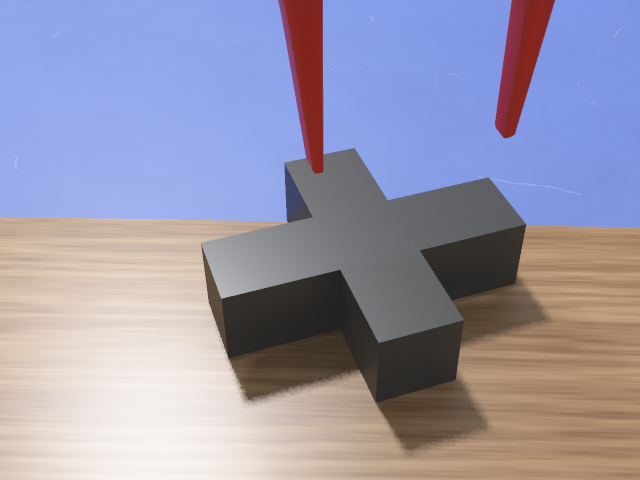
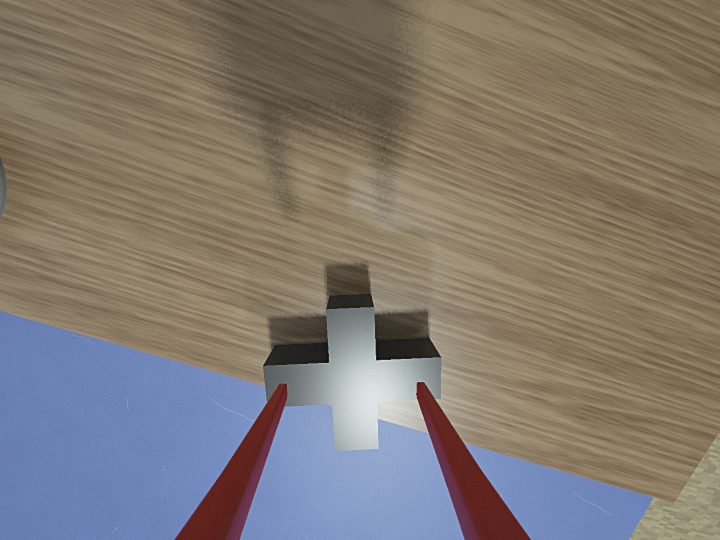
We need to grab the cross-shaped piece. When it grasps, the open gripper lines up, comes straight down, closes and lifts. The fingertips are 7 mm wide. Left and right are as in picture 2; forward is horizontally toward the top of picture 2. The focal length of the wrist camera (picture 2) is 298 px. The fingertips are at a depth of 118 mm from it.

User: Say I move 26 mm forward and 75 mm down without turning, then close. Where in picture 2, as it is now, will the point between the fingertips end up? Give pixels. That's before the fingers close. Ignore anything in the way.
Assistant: [352, 281]

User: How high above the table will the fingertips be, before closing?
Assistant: 10 mm

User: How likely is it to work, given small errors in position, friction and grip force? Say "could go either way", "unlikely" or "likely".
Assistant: unlikely

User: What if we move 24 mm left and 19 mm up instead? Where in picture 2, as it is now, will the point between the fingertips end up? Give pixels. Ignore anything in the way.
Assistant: [280, 424]

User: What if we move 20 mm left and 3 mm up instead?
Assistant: [298, 394]

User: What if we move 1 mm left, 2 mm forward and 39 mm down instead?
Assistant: [350, 342]

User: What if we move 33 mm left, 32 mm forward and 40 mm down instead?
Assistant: [287, 286]
